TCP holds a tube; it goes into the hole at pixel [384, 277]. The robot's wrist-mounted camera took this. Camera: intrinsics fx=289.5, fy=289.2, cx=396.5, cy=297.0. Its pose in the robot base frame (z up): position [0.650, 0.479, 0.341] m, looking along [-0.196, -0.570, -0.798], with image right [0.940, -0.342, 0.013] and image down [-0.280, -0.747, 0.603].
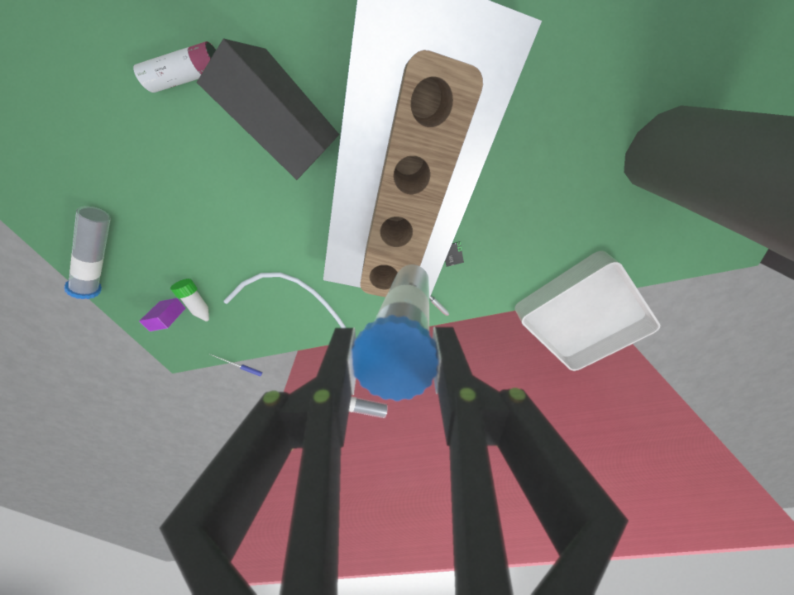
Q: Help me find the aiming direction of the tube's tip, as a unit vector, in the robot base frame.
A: [-0.01, -0.36, -0.93]

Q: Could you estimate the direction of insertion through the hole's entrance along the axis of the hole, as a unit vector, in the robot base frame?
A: [0.00, 0.00, -1.00]

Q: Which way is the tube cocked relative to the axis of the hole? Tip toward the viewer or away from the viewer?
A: away

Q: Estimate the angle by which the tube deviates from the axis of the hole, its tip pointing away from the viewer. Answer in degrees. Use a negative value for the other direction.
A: 20

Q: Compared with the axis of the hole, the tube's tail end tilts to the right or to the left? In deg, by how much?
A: left, 6°

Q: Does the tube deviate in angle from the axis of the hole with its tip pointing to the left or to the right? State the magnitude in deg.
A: right, 6°

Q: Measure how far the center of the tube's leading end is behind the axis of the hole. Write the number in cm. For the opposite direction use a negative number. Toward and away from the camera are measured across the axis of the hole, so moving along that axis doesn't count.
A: -1.90

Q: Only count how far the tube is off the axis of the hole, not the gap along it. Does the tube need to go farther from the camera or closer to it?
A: Farther from the camera, by 19.0 mm.

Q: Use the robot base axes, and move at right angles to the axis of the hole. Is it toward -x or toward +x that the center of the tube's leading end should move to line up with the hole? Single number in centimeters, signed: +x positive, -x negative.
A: -2.95

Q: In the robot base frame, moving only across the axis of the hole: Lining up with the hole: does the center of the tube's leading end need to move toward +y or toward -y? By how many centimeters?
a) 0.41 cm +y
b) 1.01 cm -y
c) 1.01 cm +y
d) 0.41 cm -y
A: b

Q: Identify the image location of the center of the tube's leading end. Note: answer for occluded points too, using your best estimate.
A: (412, 280)

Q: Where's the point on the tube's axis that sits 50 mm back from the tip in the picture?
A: (408, 298)

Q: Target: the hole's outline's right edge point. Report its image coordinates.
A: (398, 277)

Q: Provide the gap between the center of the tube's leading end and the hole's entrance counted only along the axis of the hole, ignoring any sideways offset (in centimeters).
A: 3.50 cm

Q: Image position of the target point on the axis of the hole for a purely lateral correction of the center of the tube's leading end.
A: (383, 299)

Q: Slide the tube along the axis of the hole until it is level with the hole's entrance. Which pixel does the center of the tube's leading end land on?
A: (410, 259)
